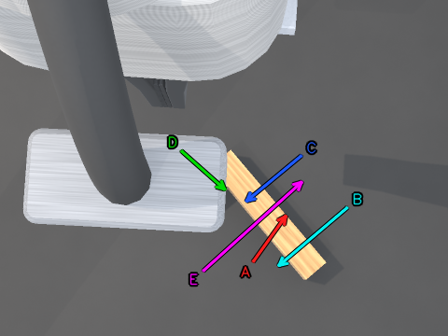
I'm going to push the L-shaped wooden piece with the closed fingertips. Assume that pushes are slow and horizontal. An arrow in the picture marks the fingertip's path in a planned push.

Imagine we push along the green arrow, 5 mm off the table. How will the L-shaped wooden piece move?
It slides along with almost no turn.
